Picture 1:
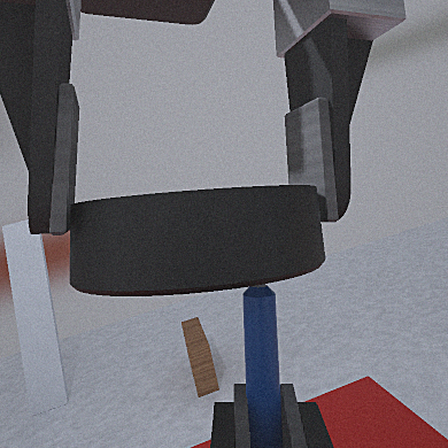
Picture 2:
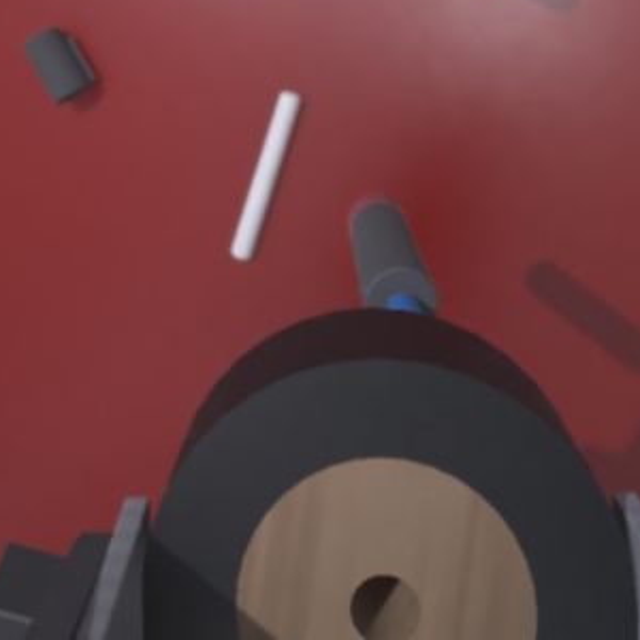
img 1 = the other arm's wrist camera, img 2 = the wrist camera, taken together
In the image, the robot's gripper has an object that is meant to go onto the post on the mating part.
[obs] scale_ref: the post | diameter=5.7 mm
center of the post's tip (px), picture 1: [258, 285]
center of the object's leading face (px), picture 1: [201, 270]
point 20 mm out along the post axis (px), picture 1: [253, 169]
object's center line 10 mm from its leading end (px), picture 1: [197, 211]
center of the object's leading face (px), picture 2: [377, 514]
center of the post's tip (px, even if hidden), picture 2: [466, 517]
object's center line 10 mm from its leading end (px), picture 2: [383, 587]
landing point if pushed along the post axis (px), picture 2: [375, 495]
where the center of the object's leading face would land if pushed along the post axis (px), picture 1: [201, 288]
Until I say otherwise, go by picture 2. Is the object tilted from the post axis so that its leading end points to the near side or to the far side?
far side
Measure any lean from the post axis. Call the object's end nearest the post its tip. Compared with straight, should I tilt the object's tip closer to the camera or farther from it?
Closer to the camera.
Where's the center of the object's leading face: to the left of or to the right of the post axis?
left
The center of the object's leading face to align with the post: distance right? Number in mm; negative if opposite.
9.0
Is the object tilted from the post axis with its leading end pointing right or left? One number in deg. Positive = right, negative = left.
1.9
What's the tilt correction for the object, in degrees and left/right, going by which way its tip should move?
1.9° left
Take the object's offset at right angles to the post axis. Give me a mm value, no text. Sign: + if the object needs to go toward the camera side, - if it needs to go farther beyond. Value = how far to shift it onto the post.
-4.2
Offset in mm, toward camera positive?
4.2 mm
